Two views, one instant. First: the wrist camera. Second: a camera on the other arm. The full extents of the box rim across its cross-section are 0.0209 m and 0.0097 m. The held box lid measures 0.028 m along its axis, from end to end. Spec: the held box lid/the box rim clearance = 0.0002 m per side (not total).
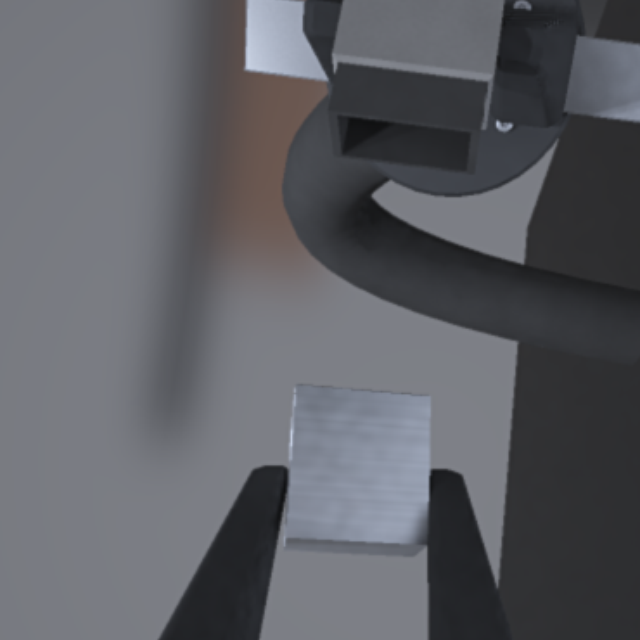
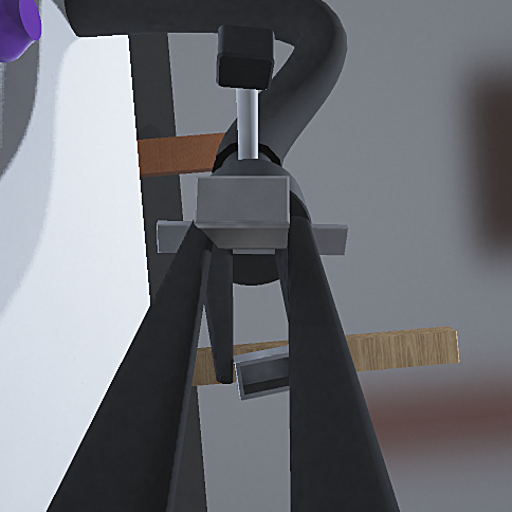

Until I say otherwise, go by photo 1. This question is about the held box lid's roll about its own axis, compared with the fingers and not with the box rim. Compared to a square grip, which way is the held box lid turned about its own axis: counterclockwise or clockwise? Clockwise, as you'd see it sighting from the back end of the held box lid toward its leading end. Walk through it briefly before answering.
Across its leading end, its midline runs from [294, 396] to [423, 407]
Square in the fingers, that would run from [294, 400] to [424, 403]
So it's rolled about 10° clockwise
So: clockwise

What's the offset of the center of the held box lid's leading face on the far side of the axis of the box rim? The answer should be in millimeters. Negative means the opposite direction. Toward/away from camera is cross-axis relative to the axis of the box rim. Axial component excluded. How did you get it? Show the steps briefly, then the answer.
Leading end at [359, 401], box rim at [404, 144]
Gap along the axis ≈ 21.7 mm
Pushed straight on, it lands at [376, 300]
Its miss has a component of 154.2 px farther from the camera
Scale that way ≈ 3.13 px/mm
Offset = 154.2 / 3.13 = 49.3 mm
So: 49.3

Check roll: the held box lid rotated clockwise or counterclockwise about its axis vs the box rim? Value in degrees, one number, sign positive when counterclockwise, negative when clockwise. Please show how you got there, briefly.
Across its leading end, its midline runs from [294, 396] to [423, 407]
Matched to the box rim, that would run from [294, 400] to [424, 403]
So it's rolled about 10° clockwise
So: -10

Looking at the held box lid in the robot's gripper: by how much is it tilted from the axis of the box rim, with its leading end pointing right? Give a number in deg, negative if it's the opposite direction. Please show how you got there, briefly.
Leading end at [359, 401]
20 mm back along its center line: [355, 503]
If it were straight, that would be at [342, 502]
The difference has a component of 12.8 px right
At about 5.41 px/mm, that's 12.8 / 5.41 = 2.4 mm
Its back end leans asin(2.4 / 20) = 7° that way, so its leading end points left
So: -7

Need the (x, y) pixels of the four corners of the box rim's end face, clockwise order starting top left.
[327, 110], [480, 130], [474, 175], [333, 156]

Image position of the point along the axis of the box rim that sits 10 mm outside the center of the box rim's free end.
[393, 205]

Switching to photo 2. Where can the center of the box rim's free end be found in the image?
[254, 235]

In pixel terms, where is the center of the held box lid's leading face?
[270, 374]

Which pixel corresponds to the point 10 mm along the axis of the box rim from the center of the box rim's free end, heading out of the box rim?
[255, 239]

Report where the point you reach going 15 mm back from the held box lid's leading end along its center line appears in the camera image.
[266, 370]

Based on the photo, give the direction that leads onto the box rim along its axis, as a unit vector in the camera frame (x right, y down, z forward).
[0.00, -0.22, -0.98]

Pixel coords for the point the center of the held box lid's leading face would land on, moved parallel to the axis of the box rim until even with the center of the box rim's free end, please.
[269, 382]

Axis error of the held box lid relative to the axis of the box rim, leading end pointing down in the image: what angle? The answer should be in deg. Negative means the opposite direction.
0
